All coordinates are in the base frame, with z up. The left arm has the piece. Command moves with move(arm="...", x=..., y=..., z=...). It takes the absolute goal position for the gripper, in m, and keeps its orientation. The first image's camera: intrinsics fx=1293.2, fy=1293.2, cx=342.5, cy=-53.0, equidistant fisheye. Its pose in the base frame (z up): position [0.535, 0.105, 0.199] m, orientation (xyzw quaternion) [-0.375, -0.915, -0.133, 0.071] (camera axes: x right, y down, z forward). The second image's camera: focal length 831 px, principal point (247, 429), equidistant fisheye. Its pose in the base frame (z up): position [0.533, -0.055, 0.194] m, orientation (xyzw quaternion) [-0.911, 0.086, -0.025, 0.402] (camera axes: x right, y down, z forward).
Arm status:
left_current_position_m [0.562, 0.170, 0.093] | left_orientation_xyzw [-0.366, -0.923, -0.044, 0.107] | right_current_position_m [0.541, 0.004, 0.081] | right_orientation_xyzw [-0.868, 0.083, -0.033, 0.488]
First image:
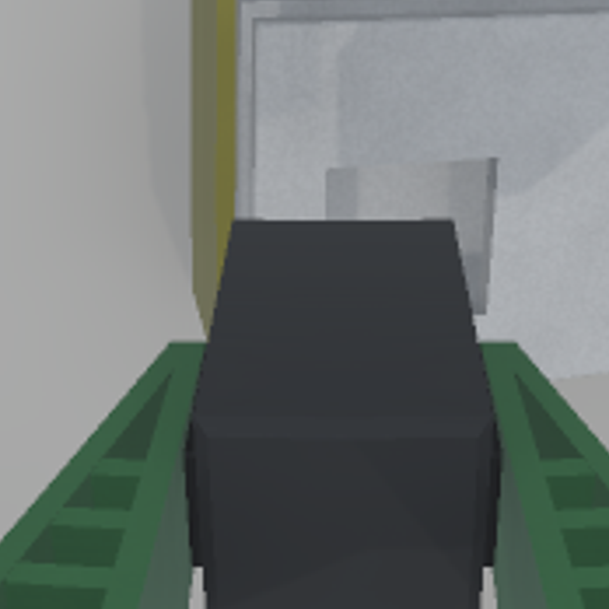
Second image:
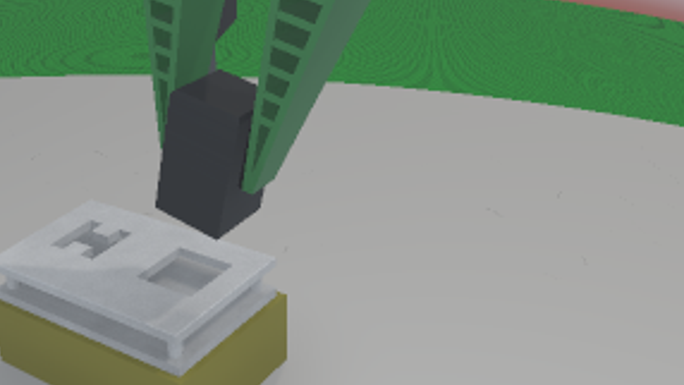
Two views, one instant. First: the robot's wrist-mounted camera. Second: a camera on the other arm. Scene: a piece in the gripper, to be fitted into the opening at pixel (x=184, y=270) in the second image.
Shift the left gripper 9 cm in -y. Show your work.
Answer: Now at [0.562, 0.170, 0.093]
Move by [0.000, -0.090, 0.000]
x: 0.562 + 0.000 = 0.562
y: 0.170 - 0.090 = 0.080
z: 0.093 + 0.000 = 0.093
Answer: move(arm="left", x=0.562, y=0.080, z=0.093)
